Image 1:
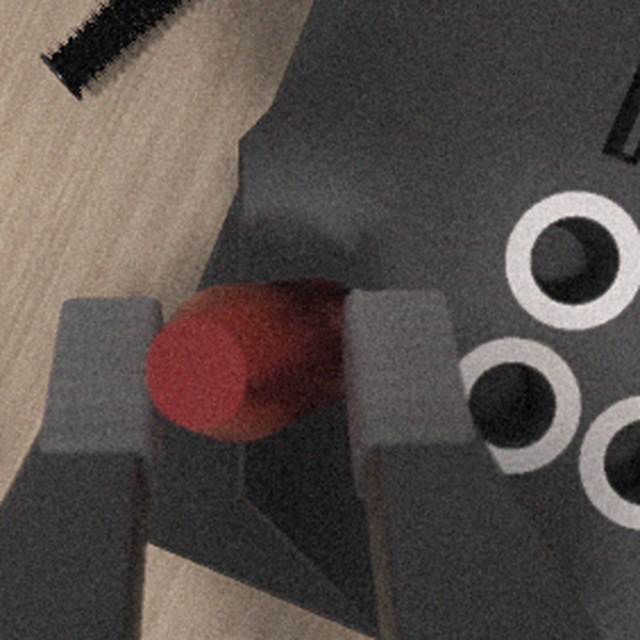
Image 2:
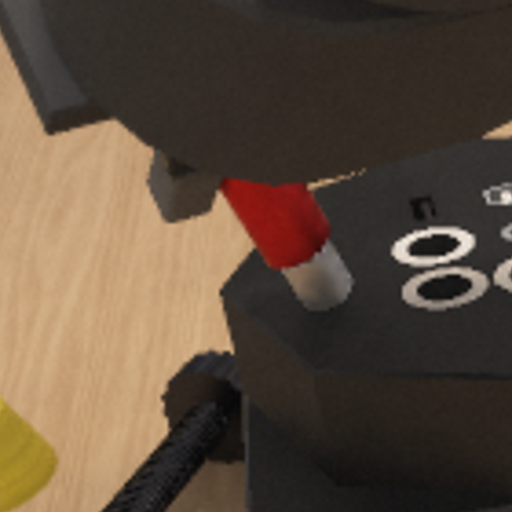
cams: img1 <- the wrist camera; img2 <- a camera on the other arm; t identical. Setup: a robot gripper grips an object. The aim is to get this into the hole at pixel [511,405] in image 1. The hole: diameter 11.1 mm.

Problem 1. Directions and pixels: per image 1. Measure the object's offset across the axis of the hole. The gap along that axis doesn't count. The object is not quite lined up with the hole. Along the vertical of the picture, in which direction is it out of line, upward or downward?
Upward
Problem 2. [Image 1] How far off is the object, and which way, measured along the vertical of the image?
9.3 mm toward the top
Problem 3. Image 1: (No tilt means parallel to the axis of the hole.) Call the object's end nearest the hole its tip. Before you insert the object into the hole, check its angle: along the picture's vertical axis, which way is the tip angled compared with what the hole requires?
Up
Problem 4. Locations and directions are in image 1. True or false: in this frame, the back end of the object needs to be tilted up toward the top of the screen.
True
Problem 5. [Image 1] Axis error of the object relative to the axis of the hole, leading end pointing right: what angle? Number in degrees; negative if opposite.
20
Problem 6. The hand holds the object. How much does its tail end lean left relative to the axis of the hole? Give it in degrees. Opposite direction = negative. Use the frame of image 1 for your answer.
20
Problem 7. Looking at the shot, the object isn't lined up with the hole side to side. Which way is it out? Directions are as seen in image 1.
Left
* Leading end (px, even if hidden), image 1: (353, 331)
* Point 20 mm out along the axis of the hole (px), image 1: (554, 426)
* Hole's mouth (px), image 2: (444, 287)
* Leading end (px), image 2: (331, 297)
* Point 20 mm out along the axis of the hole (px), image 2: (430, 189)
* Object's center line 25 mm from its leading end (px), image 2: (269, 196)
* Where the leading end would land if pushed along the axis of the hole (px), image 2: (332, 304)
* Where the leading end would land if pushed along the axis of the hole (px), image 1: (352, 331)
